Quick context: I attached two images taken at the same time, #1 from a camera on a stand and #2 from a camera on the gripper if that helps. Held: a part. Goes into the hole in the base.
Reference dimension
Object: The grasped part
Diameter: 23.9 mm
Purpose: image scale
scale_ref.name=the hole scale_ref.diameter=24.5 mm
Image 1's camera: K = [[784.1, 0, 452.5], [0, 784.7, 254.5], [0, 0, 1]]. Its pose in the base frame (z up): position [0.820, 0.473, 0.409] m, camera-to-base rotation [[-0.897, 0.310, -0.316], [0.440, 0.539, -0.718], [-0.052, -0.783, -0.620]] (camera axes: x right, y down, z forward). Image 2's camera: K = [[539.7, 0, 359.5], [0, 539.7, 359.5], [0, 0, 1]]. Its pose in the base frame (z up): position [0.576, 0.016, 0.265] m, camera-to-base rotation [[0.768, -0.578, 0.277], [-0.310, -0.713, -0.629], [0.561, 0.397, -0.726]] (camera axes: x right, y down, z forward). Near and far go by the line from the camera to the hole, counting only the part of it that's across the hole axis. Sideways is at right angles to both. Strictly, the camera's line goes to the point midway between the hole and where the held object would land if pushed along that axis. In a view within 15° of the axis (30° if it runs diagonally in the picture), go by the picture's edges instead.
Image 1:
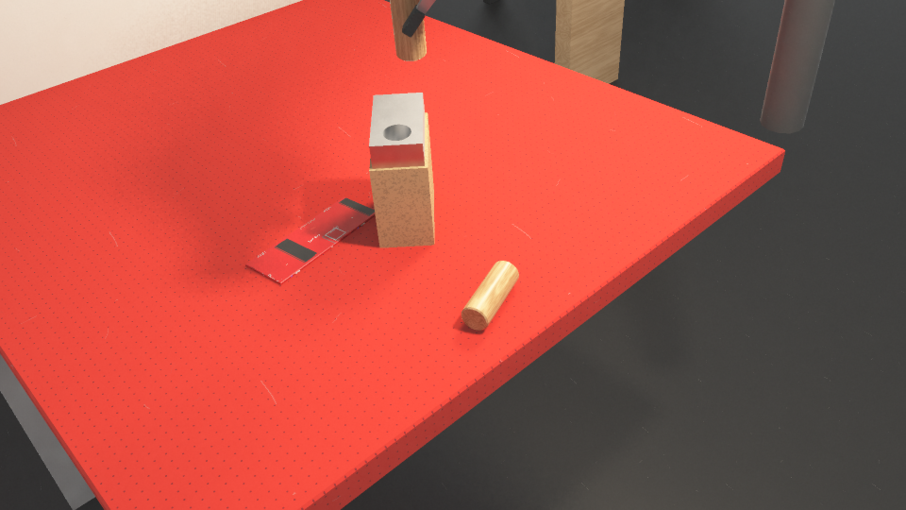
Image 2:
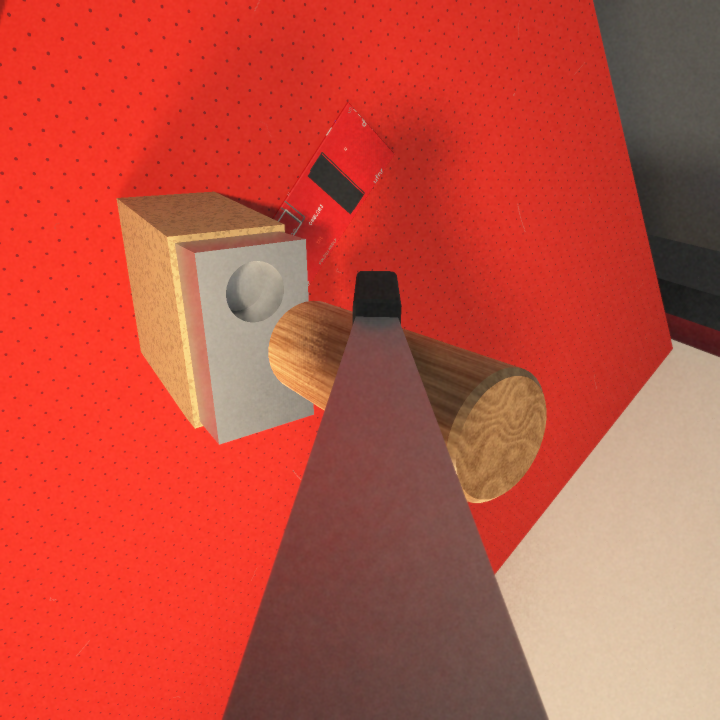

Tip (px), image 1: (411, 53)
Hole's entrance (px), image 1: (397, 132)
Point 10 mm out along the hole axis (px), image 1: (395, 122)
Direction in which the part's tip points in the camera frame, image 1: [0.05, 0.68, 0.73]
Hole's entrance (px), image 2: (255, 292)
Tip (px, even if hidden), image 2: (308, 345)
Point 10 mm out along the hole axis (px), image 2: (266, 298)
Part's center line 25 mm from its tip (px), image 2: (363, 371)
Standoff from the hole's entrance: 77.0 mm
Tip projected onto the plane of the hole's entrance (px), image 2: (206, 283)
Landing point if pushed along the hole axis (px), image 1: (419, 135)

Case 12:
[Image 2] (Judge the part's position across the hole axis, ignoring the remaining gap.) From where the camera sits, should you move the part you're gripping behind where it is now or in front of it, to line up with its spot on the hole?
Behind

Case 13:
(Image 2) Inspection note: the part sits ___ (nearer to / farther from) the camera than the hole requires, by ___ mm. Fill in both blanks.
Nearer to, 19.2 mm

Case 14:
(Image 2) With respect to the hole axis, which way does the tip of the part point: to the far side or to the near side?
Far side

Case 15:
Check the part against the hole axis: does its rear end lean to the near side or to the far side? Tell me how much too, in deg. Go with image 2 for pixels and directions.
2 deg to the near side

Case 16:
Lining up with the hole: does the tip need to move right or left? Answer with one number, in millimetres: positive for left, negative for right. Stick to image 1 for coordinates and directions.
+18.6

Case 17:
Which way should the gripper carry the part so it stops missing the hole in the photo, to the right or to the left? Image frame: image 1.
It should carry it to the left.
